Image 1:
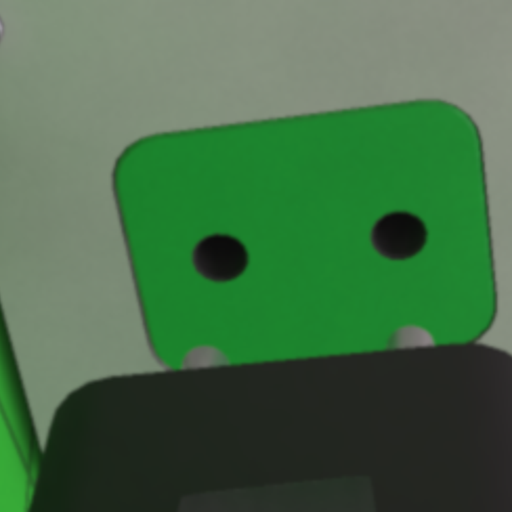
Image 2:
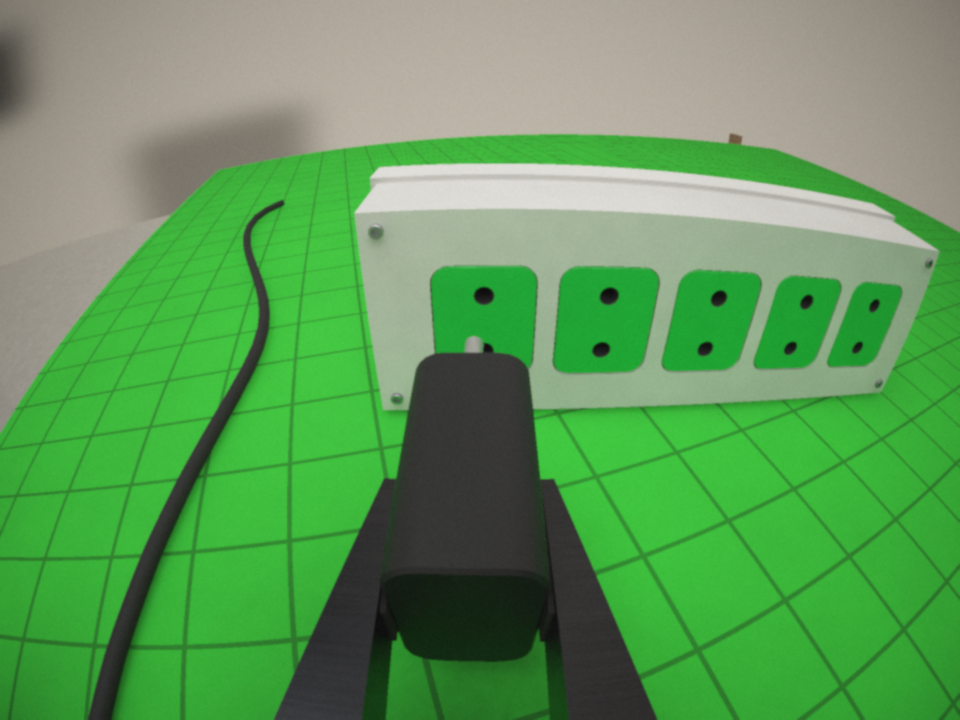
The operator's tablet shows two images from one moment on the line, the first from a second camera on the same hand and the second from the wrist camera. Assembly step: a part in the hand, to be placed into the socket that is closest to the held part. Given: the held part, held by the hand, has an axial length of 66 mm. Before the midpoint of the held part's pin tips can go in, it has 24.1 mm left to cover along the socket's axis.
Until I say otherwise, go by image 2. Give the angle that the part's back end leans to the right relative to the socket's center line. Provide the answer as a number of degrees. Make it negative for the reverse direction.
-1

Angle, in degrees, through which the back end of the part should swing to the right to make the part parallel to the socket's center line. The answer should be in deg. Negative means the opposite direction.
1

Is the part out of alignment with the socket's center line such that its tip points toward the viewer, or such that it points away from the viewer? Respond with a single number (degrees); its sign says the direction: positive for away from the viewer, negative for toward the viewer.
-2

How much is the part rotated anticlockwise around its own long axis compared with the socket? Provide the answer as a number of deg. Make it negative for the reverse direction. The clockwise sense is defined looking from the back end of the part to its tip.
-1

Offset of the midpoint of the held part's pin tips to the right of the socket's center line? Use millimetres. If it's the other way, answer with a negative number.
-3

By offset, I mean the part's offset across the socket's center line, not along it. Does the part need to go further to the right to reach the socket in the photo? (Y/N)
Y

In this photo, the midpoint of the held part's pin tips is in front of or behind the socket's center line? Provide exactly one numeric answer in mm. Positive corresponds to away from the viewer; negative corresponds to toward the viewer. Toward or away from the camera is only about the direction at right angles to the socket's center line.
0

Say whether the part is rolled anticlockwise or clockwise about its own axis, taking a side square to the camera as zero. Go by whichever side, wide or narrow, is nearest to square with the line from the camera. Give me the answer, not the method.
anticlockwise

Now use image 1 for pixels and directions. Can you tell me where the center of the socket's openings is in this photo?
x=309, y=246

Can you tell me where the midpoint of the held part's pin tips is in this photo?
x=307, y=353

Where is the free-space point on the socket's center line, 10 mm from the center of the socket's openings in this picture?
x=310, y=297

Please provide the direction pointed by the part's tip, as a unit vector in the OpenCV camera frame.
[0.01, -0.52, 0.85]

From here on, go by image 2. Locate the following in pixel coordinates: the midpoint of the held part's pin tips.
x=474, y=373

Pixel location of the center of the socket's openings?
x=484, y=324

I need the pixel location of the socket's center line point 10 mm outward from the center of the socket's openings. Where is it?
x=484, y=342

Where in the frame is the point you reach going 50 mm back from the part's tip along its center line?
x=468, y=545

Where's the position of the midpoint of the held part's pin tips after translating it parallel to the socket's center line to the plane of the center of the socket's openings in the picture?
x=474, y=324

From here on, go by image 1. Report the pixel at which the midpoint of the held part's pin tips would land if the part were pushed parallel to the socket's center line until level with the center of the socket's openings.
x=306, y=224
